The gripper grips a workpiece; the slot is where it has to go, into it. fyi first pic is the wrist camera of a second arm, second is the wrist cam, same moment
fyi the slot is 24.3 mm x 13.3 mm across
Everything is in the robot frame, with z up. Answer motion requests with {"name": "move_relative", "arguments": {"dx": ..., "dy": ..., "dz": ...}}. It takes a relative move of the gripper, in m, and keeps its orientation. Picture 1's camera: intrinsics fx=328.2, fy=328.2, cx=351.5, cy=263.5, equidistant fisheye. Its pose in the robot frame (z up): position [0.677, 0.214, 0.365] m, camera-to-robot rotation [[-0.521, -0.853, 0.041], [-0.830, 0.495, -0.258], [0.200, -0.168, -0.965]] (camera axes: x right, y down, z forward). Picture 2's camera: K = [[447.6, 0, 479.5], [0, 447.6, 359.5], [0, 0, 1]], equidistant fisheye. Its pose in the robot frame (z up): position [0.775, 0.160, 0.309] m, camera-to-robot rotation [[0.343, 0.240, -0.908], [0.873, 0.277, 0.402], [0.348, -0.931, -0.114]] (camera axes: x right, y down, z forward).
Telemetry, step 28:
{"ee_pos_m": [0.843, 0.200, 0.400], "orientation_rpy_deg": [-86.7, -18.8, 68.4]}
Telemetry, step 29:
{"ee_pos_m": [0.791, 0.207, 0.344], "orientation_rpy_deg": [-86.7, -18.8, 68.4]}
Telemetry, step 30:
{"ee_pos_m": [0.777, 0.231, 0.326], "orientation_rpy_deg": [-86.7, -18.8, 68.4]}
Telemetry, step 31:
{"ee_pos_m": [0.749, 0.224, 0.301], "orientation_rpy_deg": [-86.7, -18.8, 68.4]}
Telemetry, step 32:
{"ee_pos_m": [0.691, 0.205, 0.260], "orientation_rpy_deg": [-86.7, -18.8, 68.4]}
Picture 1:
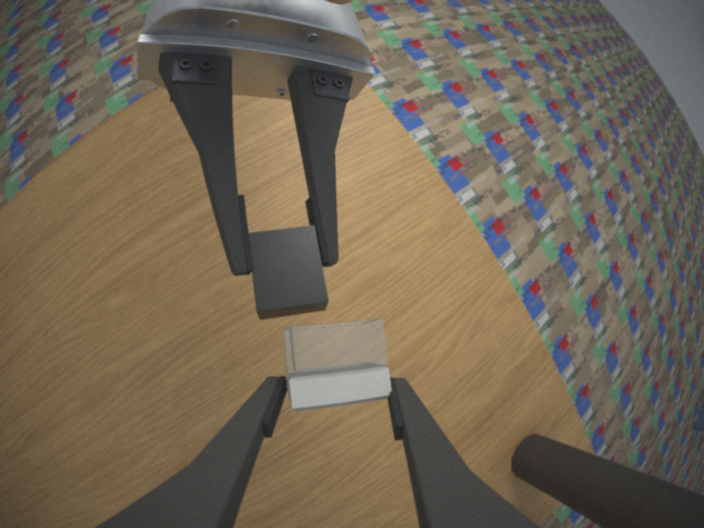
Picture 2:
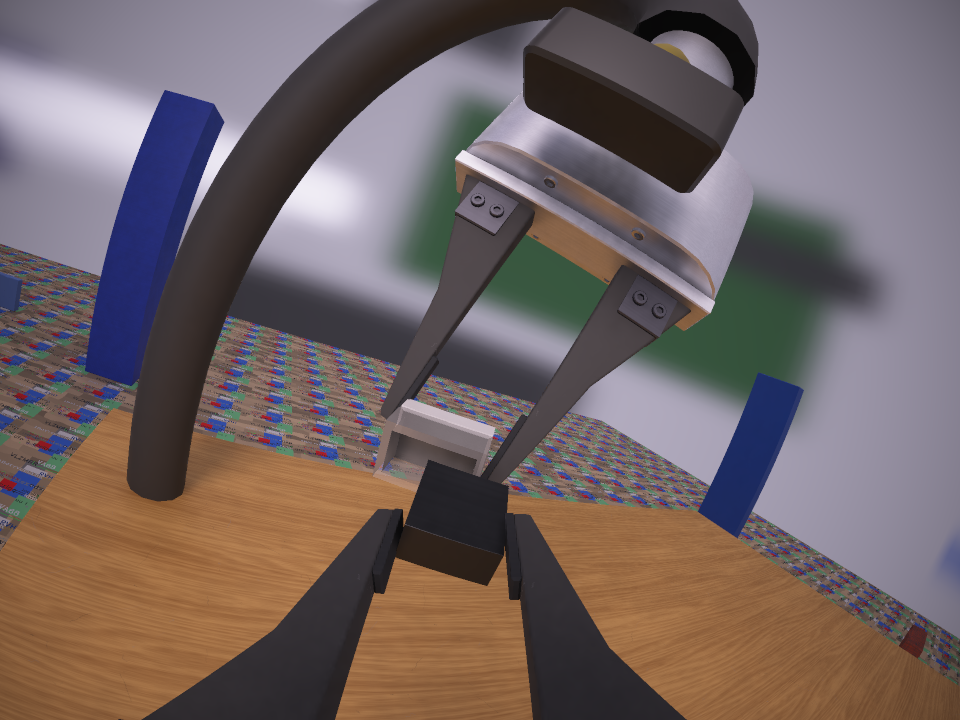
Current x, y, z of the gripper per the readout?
[0.691, 0.205, 0.260]
